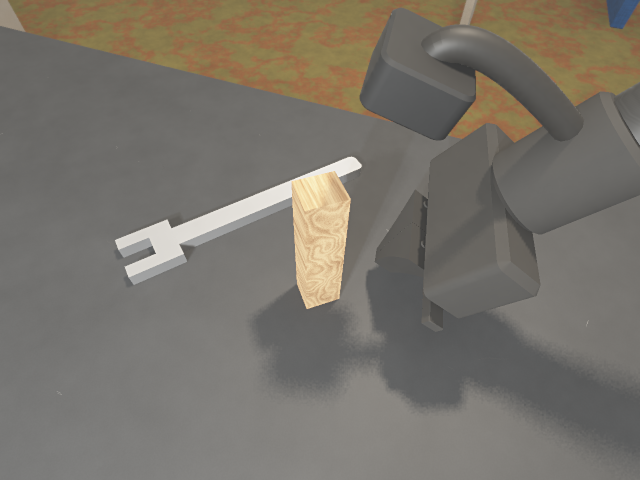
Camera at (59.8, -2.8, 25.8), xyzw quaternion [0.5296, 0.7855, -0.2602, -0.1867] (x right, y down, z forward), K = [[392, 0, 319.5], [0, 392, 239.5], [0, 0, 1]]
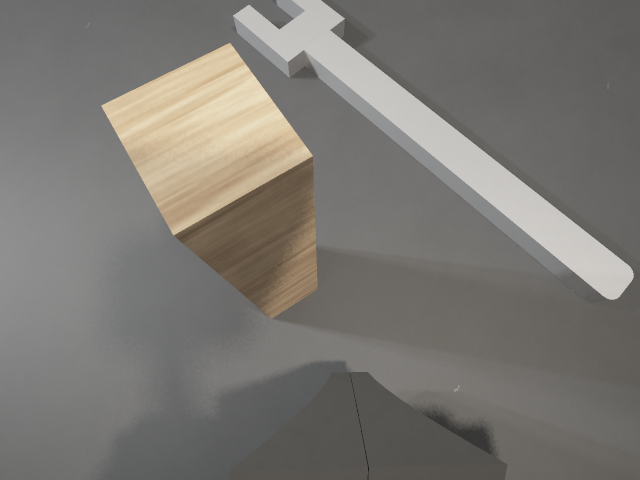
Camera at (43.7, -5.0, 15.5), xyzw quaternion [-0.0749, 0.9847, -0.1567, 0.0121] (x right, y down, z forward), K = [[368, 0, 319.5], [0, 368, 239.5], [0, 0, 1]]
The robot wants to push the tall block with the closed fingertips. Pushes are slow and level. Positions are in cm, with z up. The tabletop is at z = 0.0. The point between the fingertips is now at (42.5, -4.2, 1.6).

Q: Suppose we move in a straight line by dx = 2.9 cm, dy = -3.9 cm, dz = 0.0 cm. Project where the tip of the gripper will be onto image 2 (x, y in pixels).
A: (287, 272)

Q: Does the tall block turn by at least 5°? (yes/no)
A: yes

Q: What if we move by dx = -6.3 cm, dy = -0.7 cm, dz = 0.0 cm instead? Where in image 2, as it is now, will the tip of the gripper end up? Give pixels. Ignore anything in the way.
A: (529, 397)
